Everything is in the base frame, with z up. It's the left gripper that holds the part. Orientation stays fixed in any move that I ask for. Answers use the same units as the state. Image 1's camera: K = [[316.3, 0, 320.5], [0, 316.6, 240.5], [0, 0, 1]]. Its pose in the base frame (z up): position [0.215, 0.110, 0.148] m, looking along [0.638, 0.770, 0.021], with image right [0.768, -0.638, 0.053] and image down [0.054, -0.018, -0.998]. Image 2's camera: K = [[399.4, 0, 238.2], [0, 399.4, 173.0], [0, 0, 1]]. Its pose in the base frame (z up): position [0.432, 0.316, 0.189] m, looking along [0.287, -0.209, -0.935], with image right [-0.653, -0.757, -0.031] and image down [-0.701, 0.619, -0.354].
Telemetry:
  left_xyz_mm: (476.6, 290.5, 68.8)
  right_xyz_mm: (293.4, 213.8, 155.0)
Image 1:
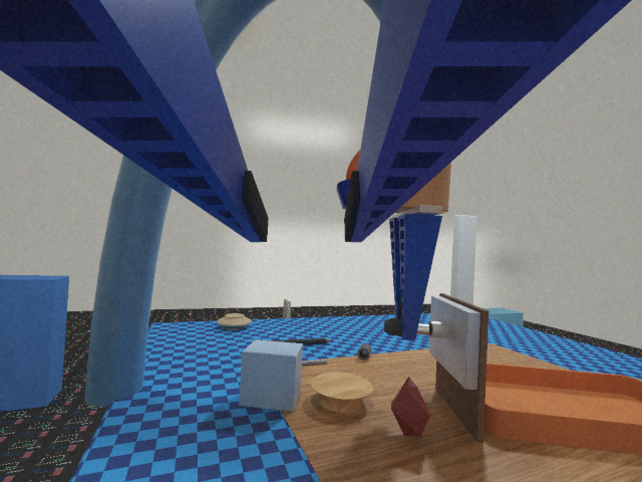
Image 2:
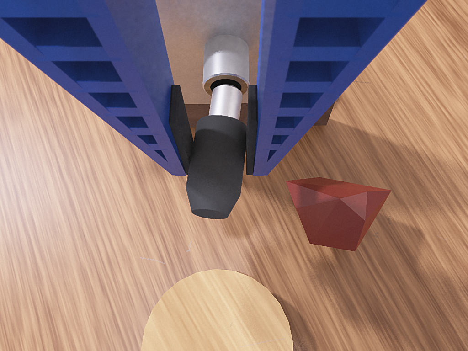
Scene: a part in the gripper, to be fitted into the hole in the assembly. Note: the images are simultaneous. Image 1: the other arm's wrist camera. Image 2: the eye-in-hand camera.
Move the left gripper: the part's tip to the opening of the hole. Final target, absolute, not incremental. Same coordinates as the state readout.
(477.4, 290.6, 69.4)
